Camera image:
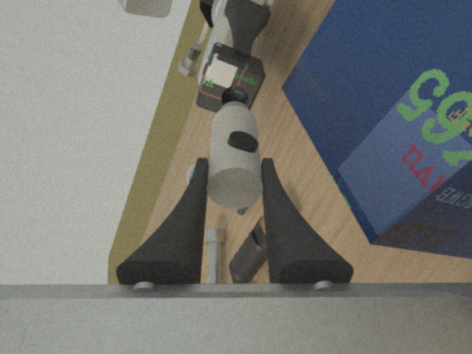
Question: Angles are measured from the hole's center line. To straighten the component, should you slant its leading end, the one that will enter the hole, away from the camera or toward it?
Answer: away
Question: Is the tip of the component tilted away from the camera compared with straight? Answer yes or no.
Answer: no
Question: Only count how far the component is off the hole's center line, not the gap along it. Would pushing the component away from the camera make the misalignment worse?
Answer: No
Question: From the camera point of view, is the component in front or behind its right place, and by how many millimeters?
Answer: In front, 10.8 mm
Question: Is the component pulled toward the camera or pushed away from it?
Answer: pulled
